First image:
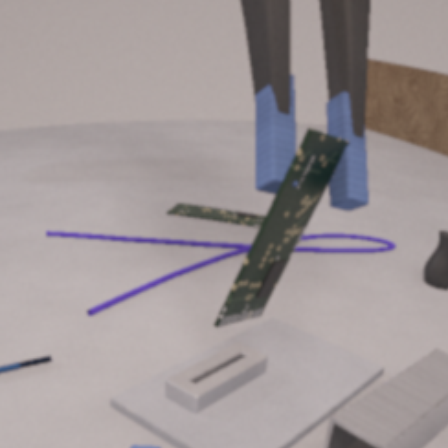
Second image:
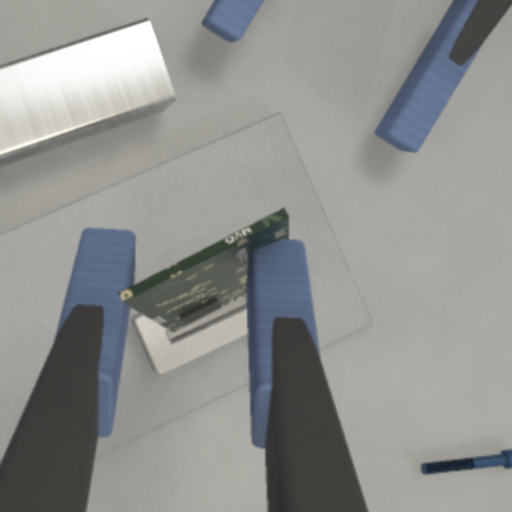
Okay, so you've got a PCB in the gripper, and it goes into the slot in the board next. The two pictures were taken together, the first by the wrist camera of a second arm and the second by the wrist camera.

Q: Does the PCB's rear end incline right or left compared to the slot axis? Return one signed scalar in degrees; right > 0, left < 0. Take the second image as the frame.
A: -16
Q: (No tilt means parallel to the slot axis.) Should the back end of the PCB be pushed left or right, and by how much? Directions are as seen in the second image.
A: Right, 16°
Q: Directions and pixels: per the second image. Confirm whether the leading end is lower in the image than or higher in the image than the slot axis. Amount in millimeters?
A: Higher, 3 mm
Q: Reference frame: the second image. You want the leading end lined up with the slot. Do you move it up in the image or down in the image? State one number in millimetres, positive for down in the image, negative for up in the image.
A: 3
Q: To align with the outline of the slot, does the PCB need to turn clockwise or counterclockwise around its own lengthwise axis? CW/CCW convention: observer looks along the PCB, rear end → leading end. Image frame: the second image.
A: Clockwise
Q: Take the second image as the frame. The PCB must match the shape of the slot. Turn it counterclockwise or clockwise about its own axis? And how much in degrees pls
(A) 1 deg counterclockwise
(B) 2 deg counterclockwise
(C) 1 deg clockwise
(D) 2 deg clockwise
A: D
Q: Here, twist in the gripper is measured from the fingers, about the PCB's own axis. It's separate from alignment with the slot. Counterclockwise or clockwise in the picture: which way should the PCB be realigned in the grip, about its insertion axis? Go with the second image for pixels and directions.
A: clockwise
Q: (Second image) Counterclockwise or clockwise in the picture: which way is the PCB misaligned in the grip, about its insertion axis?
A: counterclockwise
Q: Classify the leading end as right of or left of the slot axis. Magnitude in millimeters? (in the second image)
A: Left, 3 mm
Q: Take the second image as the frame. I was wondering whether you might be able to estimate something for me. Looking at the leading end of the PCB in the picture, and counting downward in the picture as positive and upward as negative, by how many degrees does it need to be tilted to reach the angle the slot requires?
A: -8°
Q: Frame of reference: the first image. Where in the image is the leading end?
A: (238, 321)
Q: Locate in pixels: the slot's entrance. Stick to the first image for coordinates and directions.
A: (219, 366)
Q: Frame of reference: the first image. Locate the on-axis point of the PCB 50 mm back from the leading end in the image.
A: (303, 188)
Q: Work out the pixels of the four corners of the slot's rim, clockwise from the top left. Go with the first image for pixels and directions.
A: (189, 379), (241, 352), (247, 354), (195, 383)
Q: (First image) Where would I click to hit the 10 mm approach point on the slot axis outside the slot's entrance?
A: (222, 342)
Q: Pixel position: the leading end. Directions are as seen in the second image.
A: (228, 300)
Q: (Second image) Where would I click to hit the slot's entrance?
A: (224, 311)
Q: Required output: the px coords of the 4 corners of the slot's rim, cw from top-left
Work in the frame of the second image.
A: (167, 331), (276, 280), (280, 291), (171, 342)
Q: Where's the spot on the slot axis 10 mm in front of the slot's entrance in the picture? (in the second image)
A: (234, 313)
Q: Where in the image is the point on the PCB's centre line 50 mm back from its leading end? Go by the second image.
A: (212, 271)
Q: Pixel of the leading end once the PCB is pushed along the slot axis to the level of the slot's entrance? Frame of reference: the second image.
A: (210, 297)
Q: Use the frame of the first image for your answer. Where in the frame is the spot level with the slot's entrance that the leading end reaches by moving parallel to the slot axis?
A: (232, 369)
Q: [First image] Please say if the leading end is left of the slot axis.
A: No
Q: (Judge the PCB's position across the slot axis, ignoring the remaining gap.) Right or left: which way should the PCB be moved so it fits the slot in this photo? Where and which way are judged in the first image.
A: left
